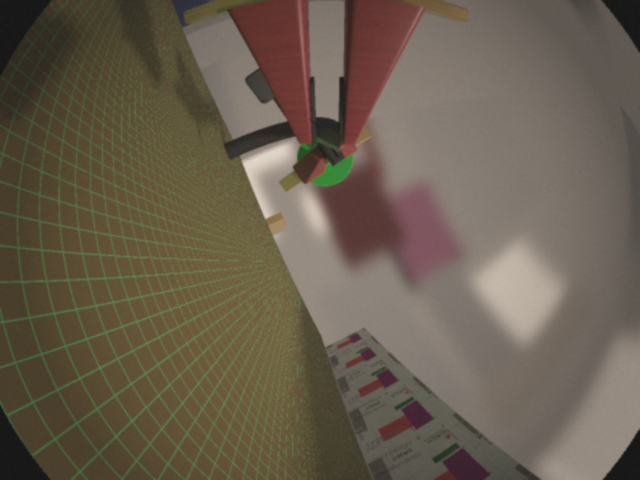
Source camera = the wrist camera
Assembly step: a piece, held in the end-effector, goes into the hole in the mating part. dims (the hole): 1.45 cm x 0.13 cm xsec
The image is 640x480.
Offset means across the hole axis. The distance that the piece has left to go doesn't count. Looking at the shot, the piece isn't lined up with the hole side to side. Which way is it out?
Left
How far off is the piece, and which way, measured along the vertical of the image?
2.0 mm toward the bottom
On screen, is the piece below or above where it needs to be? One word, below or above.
below
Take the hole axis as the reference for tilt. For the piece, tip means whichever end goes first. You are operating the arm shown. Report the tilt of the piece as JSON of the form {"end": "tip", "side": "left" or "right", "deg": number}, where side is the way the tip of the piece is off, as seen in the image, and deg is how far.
{"end": "tip", "side": "right", "deg": 2}
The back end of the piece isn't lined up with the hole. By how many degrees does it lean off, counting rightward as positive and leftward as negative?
-2°
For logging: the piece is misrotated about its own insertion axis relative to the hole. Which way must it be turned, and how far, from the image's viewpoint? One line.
clockwise 28 degrees
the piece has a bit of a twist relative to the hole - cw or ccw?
ccw
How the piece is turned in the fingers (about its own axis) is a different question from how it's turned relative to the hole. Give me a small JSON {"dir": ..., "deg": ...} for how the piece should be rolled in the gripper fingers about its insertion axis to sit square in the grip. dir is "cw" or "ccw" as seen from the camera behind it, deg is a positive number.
{"dir": "ccw", "deg": 29}
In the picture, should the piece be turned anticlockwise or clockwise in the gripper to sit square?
anticlockwise
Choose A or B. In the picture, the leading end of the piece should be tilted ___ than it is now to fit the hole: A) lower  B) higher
B
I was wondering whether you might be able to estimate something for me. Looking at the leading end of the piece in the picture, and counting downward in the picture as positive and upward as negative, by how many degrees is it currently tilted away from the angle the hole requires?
+3°
